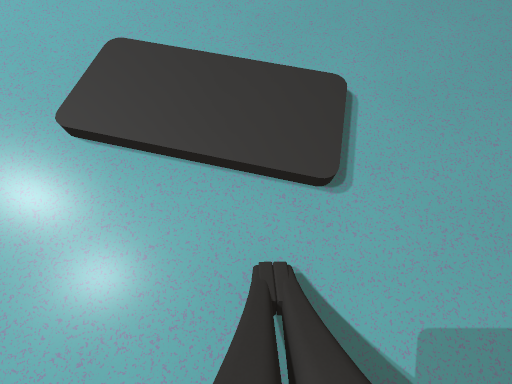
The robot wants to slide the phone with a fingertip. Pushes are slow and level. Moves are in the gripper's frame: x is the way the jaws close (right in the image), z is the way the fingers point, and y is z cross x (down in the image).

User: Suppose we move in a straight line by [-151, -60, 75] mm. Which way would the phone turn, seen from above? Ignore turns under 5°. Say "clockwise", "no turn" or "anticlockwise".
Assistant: no turn
